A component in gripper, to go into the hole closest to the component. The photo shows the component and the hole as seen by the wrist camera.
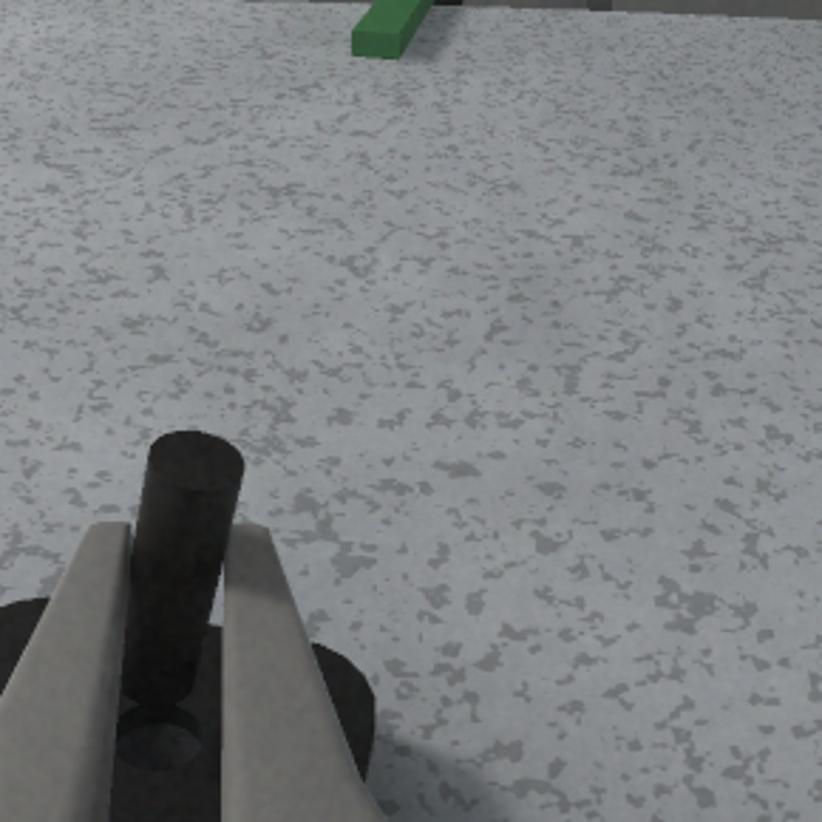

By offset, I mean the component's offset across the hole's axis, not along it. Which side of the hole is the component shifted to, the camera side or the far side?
The far side, 2 mm.
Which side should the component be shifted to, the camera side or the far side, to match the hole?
The camera side, 2 mm.
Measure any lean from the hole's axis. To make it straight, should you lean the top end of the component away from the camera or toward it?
away
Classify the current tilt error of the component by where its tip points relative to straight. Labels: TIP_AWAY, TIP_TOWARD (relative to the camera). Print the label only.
TIP_AWAY
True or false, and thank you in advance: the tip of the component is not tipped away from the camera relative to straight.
False
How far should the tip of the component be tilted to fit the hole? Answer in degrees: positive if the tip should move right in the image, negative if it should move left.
+10°
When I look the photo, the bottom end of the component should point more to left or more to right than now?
right
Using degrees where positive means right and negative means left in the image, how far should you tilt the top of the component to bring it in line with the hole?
-10°
